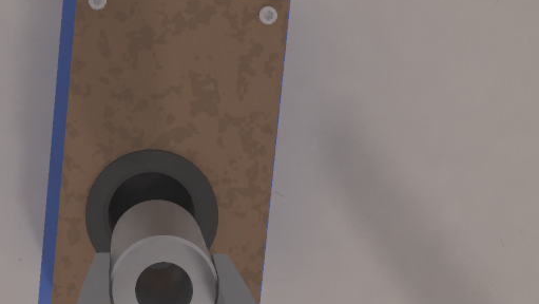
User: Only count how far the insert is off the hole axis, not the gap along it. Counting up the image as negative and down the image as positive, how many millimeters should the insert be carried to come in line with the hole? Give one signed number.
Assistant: +0.9 mm
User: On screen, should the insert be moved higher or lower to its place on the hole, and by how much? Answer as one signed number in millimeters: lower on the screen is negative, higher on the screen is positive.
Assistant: -0.9 mm
